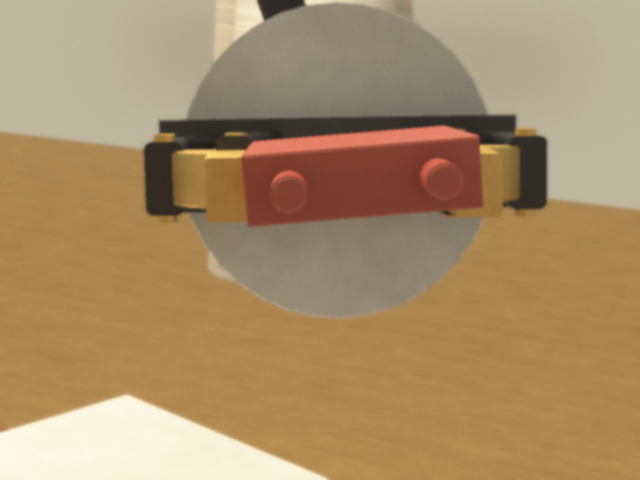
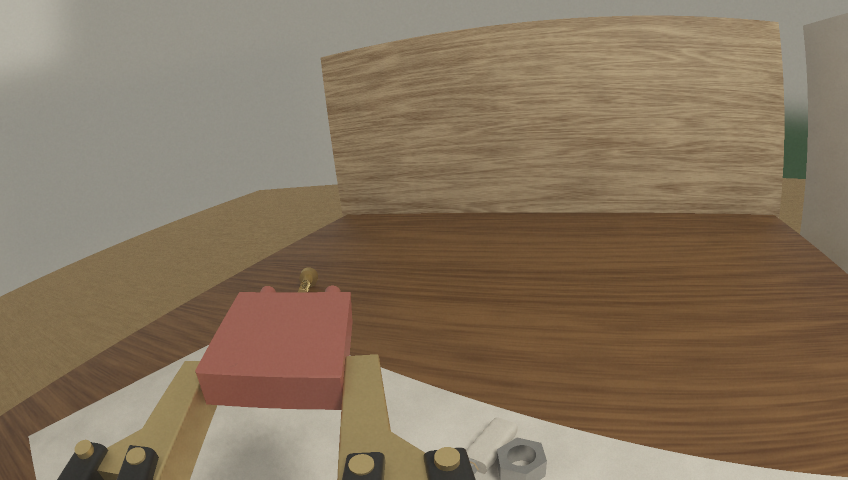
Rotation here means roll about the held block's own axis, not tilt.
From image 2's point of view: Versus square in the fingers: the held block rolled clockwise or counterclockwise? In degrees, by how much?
Clockwise, 3.8°

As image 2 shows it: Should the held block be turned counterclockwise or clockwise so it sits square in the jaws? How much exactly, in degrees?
Counterclockwise, 3.8°

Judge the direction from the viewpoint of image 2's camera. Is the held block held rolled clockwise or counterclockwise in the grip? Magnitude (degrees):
Clockwise, 3.8°

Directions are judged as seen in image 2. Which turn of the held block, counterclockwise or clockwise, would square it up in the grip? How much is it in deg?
Counterclockwise, 3.8°

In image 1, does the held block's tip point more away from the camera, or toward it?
Toward

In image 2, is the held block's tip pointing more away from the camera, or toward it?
Away
